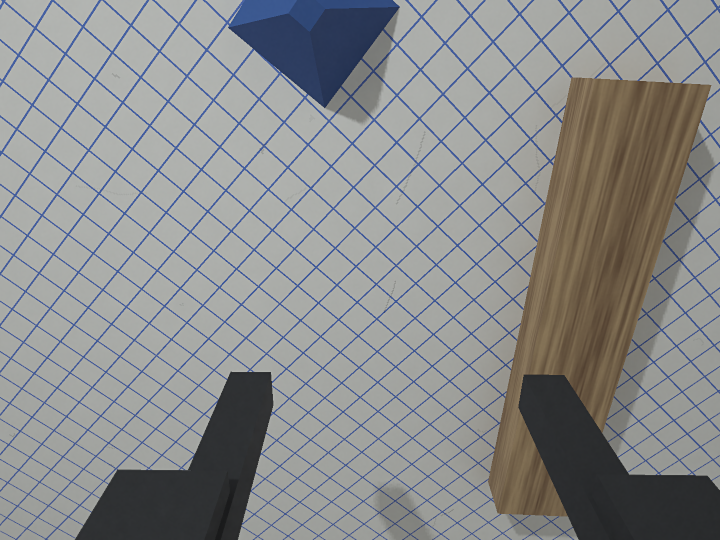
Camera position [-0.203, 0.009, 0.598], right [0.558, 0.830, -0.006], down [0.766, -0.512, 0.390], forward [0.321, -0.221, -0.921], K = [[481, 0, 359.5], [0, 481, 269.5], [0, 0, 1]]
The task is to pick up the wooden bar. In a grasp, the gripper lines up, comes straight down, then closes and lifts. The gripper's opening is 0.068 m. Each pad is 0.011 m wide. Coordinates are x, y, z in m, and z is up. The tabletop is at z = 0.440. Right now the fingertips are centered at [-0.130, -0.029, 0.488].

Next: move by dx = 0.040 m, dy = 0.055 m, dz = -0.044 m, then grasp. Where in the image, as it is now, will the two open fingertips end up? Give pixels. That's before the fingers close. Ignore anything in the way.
[482, 317] and [670, 319]

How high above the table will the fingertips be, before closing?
0.005 m

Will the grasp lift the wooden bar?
Yes.
